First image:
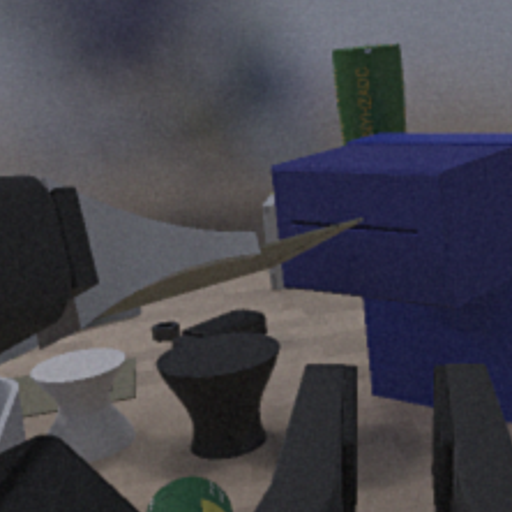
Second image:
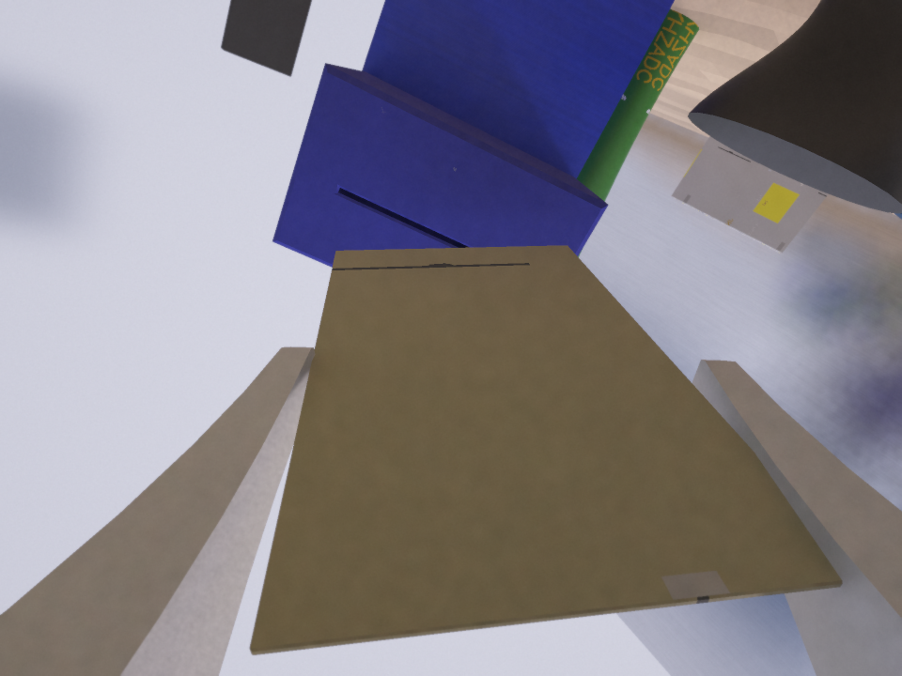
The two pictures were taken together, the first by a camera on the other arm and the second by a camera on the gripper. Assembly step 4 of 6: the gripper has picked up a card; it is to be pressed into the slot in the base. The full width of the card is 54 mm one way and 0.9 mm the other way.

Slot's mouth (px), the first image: (350, 227)
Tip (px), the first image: (316, 243)
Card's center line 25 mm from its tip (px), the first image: (256, 260)
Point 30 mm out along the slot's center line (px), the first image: (293, 249)
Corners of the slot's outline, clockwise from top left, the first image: (293, 221), (413, 230), (413, 234), (293, 225)
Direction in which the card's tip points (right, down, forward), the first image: [0.72, -0.14, 0.68]
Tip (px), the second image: (454, 249)
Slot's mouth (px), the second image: (437, 236)
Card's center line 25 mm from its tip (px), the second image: (471, 296)
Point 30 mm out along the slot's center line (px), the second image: (428, 273)
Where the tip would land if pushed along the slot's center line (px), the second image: (456, 234)
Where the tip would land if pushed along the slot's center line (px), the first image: (342, 233)
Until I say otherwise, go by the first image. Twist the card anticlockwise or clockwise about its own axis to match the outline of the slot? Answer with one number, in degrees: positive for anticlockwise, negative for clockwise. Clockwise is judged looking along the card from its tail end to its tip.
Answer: -24
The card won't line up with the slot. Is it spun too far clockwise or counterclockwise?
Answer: It's spun 24° too far counterclockwise.
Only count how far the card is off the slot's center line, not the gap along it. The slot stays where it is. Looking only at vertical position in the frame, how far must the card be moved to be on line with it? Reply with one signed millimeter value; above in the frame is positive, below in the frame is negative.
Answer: +1.0 mm
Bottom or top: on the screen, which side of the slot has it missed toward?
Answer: bottom
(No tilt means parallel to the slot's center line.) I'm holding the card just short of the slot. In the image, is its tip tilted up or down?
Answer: Down
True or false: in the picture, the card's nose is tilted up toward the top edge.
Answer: False
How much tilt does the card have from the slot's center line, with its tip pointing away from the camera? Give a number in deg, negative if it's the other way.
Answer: -9
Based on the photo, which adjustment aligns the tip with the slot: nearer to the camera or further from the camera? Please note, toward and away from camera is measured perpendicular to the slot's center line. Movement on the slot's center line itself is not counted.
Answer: Nearer
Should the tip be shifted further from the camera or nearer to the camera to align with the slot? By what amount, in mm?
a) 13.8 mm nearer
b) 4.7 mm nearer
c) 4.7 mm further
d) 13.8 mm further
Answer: b
